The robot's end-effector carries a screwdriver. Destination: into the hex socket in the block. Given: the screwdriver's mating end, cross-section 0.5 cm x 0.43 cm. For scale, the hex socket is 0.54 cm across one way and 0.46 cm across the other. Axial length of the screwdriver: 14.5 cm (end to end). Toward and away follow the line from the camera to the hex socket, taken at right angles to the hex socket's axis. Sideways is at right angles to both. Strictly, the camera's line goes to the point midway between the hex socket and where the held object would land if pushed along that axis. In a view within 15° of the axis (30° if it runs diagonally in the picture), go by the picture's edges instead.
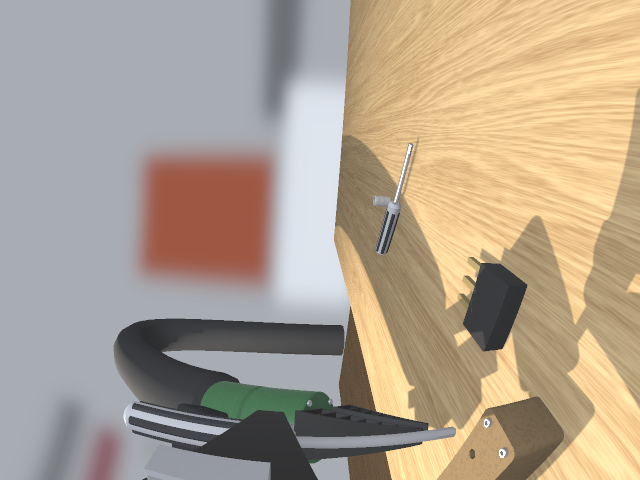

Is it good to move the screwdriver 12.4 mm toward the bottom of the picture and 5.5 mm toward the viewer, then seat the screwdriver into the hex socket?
Yes. It's already straight, so go ahead.
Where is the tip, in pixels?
[454, 431]
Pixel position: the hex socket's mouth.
[472, 454]
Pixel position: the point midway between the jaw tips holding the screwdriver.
[270, 432]
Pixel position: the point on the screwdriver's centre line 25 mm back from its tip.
[402, 438]
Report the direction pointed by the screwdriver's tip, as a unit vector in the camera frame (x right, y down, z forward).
[1.00, 0.06, 0.04]
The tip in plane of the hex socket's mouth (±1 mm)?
No
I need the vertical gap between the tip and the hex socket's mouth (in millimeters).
4.9
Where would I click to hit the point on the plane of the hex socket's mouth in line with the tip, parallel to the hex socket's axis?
[463, 429]
